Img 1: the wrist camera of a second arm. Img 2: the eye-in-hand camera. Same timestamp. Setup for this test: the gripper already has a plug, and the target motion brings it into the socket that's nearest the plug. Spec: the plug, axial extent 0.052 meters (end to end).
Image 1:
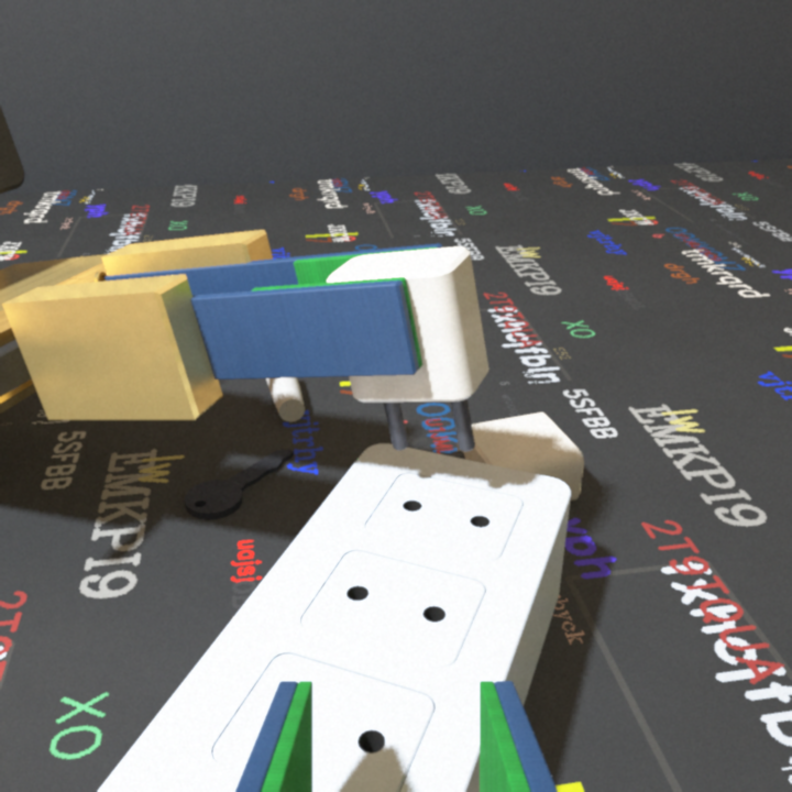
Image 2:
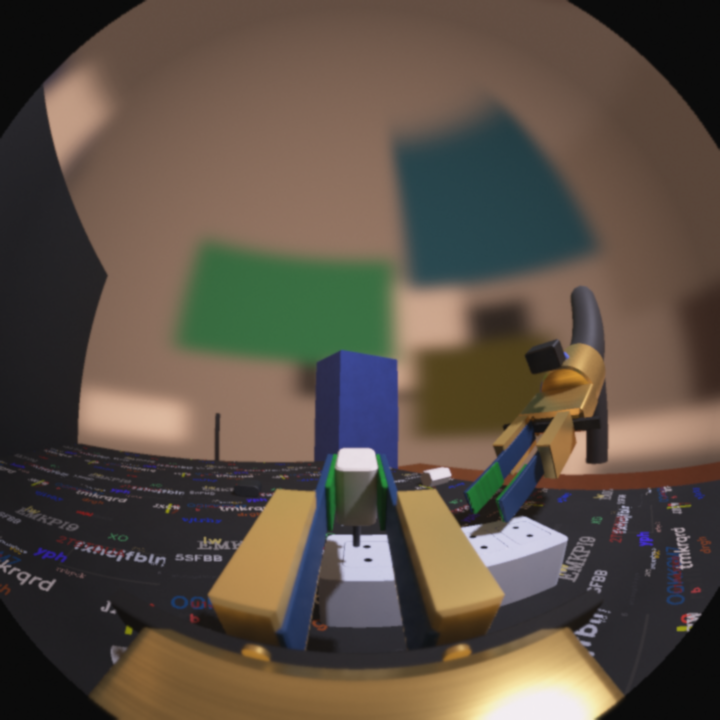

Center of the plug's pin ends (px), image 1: (433, 447)
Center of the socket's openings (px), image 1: (445, 513)
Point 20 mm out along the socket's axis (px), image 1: (447, 450)
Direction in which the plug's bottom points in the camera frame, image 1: [0.19, 0.90, 0.40]
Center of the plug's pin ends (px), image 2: (356, 536)
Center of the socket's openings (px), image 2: (367, 553)
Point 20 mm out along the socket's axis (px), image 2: (368, 525)
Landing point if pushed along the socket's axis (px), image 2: (356, 557)
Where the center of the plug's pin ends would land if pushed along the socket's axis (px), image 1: (432, 494)
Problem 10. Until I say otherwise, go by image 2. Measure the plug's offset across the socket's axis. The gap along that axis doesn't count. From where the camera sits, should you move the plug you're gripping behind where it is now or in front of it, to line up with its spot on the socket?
Behind
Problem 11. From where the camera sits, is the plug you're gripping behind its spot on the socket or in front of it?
In front
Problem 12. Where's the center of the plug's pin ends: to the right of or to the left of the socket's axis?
Left
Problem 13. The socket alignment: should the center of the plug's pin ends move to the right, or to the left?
Right
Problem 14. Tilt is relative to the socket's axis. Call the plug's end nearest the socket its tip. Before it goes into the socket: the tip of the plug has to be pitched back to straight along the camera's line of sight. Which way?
Toward the lens
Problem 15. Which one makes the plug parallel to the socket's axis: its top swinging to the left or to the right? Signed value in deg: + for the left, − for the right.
0
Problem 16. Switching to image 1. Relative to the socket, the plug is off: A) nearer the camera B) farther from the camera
B
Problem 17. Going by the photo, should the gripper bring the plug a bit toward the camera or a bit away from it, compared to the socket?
A bit toward the camera, 8.6 mm.
